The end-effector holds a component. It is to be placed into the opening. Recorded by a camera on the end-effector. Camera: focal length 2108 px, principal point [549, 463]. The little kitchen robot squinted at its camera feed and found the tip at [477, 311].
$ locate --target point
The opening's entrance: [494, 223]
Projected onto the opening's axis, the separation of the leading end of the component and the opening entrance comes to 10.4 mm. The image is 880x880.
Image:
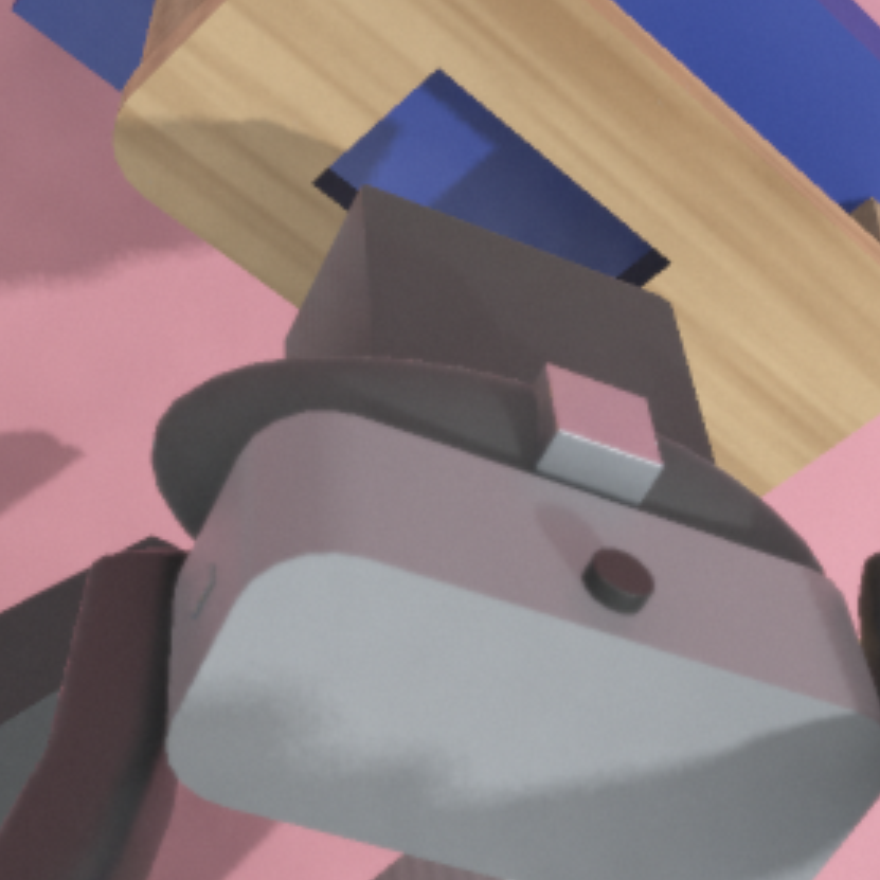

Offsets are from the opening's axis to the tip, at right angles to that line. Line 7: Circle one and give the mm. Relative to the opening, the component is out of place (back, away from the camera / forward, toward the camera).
Back, away from the camera, 1.3 mm
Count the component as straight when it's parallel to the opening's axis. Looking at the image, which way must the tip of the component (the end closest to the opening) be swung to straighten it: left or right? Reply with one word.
right
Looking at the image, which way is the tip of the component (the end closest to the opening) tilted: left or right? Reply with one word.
left
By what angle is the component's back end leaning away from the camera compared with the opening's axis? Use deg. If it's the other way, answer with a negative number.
-4
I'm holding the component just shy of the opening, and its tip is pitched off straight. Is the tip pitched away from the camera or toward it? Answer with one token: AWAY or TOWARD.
AWAY
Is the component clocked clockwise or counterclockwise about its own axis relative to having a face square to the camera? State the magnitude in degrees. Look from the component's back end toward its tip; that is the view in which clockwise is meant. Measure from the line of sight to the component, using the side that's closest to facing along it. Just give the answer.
clockwise, 32°
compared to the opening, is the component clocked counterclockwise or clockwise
counterclockwise
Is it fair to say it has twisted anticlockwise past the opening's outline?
Yes
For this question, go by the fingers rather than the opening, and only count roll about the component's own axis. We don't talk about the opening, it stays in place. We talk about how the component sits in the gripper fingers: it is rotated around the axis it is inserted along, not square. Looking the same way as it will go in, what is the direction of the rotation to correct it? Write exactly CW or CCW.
CCW
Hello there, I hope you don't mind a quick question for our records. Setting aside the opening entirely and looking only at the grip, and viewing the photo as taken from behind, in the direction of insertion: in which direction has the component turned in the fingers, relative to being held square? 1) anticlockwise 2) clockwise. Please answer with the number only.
2
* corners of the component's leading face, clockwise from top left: [367, 184], [659, 294], [578, 427], [294, 328]
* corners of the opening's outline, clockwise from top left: [310, 183], [438, 67], [672, 263], [545, 363]
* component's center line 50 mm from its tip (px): [540, 749]
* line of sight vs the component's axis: 33°
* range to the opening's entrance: 17.9 cm
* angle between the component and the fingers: 6°
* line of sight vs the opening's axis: 35°
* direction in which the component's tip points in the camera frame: [-0.10, -0.60, 0.79]
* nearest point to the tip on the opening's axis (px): [495, 298]
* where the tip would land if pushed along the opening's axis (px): [478, 236]
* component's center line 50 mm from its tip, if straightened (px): [476, 794]
